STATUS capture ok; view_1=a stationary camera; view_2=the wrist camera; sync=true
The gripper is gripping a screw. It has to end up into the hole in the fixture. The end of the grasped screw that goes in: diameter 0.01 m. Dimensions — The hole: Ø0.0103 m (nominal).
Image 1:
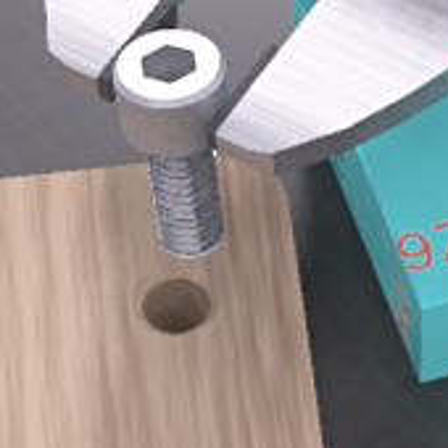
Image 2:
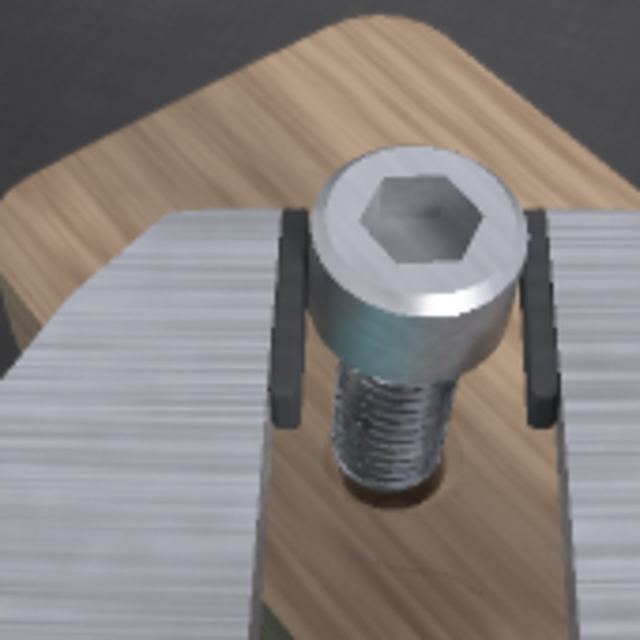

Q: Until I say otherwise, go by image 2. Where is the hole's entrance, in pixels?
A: (392, 456)
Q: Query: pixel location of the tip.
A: (386, 444)
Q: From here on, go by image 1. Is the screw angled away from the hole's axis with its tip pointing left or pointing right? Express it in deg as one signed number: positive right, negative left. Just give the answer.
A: 1
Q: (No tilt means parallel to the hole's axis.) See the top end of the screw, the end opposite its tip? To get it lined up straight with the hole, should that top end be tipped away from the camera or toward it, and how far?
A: Toward the camera, 7 degrees.
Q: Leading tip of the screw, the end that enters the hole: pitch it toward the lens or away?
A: Away
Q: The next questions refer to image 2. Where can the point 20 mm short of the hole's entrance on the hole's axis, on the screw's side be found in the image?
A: (389, 320)
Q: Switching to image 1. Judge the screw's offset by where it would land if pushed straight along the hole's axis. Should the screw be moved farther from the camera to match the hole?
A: No
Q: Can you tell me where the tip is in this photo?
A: (192, 237)
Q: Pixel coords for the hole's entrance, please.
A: (175, 299)
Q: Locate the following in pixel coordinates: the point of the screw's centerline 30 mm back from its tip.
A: (170, 75)
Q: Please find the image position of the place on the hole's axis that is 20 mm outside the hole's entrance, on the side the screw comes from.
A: (164, 212)
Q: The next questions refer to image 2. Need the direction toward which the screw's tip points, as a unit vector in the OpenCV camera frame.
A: [-0.09, 0.60, 0.80]
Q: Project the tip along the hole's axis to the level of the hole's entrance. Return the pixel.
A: (388, 502)
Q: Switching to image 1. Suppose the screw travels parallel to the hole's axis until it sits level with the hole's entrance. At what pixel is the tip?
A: (196, 276)
